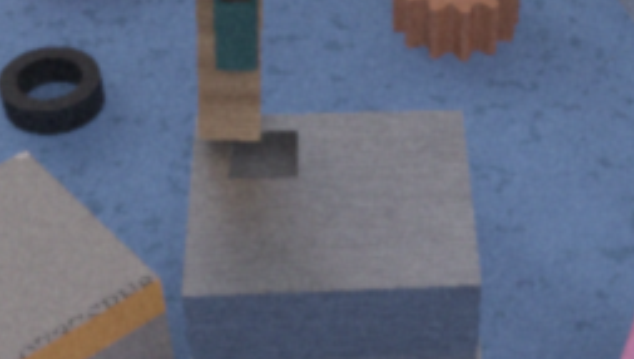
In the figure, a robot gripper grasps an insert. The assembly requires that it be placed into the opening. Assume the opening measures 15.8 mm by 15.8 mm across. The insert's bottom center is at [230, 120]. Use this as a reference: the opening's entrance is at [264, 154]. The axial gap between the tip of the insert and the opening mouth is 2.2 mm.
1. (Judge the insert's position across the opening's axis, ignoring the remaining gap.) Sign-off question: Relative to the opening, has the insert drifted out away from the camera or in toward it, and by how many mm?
Out away from the camera, 10.3 mm
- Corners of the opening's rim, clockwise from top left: [230, 132], [298, 130], [298, 176], [228, 179]
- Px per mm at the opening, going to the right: 4.4
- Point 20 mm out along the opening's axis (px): [258, 88]
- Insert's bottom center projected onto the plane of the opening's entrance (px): [231, 127]
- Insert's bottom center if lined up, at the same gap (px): [263, 147]
